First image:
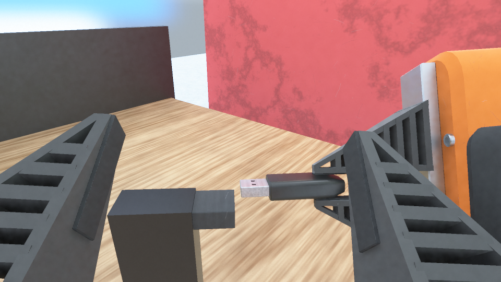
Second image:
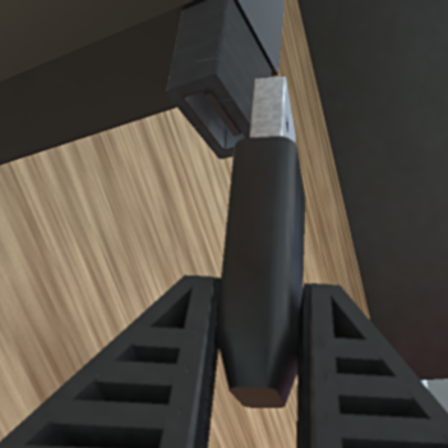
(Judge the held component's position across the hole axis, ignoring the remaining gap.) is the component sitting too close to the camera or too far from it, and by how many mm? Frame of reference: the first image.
too close to the camera, 7.7 mm

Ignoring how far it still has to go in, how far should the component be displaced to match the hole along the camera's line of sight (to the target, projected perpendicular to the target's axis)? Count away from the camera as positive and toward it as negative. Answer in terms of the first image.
+7.7 mm

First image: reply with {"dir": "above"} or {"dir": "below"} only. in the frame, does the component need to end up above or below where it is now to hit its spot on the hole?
{"dir": "below"}
